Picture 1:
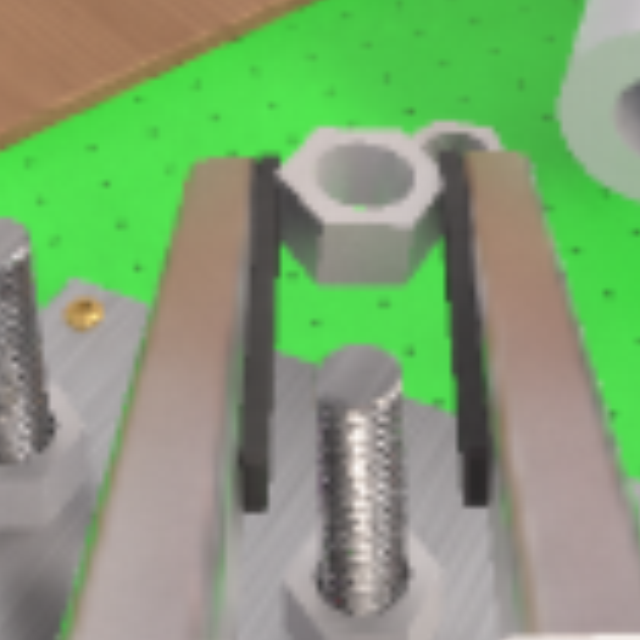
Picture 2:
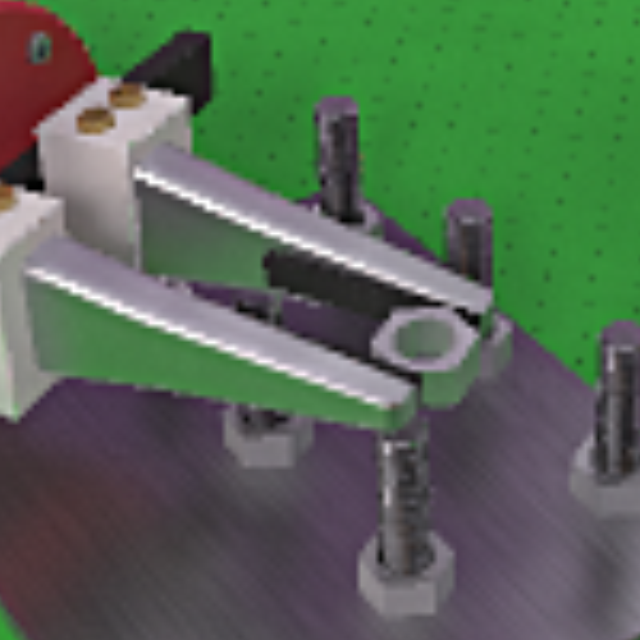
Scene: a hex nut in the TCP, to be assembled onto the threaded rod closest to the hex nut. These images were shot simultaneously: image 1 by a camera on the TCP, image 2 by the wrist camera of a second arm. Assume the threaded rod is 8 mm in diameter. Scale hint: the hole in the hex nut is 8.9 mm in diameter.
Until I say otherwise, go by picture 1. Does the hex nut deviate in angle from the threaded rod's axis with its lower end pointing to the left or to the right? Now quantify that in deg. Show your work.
Lower end at [356, 238]
10 mm back along its center line: [367, 144]
If it were straight, that would be at [354, 144]
The difference has a component of 12.2 px to the right
At about 11.85 px/mm, that's 12.2 / 11.85 = 1.0 mm
Its upper end leans asin(1.0 / 10) = 6° that way, so its lower end points to the left
So: 6° left
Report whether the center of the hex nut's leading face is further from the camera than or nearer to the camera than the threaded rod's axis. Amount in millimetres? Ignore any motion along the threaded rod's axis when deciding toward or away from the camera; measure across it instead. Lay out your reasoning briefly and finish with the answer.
Picture 1: lower end at [356, 238], threaded rod at [358, 373]
Picture 2: lower end at [427, 375], threaded rod at [401, 429]
Let g be the gap along the axis, d the offset away from picture 1's camera, and s the offset to the right in picture 1
s ≈ 0.0 mm
In picture 1 it looks 11.1 mm out along the axis: 0.72 g + 0.69 d = 11.1
In picture 2 it looks 7.2 mm out along the axis: 0.78 g - 0.32 d - 0.54 s = 7.2
Solving: g = 11.1 mm, d = 4.5 mm
So: 4.5 mm further
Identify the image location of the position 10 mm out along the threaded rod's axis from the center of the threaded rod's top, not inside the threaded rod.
[357, 283]
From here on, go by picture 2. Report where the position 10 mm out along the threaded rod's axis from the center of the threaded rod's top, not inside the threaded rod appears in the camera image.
[399, 373]
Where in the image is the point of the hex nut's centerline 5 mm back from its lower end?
[425, 349]
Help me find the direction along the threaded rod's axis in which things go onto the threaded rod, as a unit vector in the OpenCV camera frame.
[0.01, 0.71, 0.71]
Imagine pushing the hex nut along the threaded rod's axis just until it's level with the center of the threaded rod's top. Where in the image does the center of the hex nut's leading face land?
[429, 438]
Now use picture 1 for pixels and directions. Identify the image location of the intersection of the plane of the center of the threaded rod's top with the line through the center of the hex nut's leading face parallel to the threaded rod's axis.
[358, 337]
